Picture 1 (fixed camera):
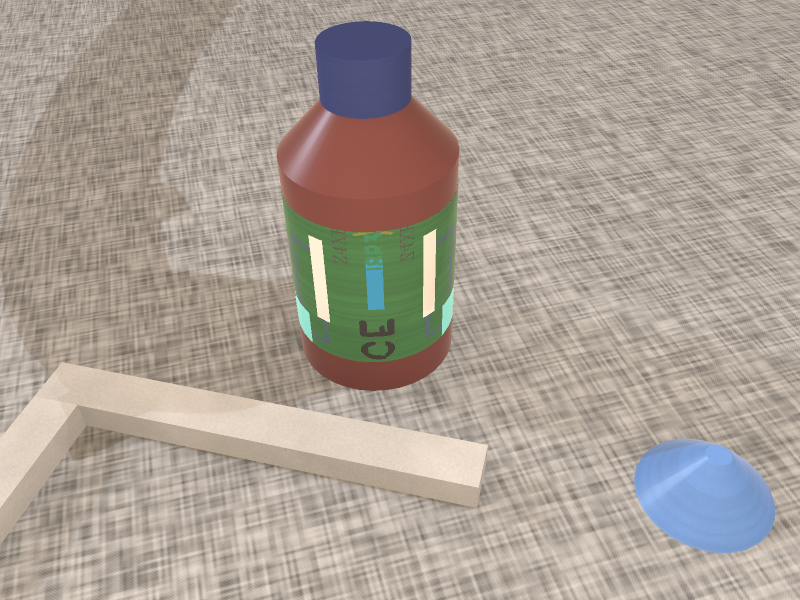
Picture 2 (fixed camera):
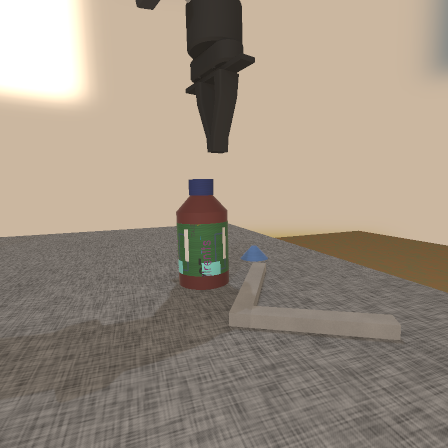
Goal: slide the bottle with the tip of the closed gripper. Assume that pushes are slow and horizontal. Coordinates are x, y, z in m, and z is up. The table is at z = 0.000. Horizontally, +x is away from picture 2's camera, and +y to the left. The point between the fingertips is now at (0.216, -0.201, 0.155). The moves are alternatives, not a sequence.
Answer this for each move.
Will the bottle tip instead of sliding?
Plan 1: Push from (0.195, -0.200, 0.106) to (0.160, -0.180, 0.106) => Yes
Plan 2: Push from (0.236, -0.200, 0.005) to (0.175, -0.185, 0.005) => No
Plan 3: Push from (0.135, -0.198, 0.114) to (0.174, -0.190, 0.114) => Yes
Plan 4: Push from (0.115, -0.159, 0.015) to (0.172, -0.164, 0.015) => No
